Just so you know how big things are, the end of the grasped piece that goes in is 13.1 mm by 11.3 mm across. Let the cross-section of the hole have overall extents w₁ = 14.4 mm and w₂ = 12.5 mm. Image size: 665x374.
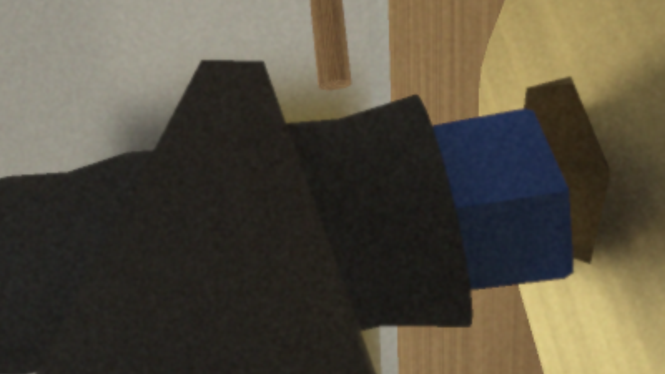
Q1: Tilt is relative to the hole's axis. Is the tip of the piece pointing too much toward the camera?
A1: Yes
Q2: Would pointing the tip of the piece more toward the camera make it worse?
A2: Yes
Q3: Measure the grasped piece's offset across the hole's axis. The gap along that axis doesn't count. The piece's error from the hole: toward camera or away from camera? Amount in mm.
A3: Toward camera, 0.7 mm.
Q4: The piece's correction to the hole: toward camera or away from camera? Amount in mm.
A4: Away from camera, 0.7 mm.
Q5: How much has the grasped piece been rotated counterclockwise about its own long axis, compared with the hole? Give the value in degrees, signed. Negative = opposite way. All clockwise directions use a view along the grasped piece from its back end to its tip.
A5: 5
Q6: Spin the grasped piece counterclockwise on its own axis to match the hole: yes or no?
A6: no
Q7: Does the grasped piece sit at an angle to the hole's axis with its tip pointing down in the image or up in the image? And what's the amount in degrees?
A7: up, 6 degrees
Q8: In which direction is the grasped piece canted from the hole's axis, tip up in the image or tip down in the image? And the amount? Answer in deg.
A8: up, 6 degrees
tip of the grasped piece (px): [539, 190]
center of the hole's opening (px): [555, 168]
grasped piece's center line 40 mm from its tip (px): [38, 268]
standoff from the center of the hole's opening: 1.6 mm
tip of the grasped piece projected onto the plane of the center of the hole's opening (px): [563, 188]
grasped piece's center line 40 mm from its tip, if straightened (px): [3, 223]
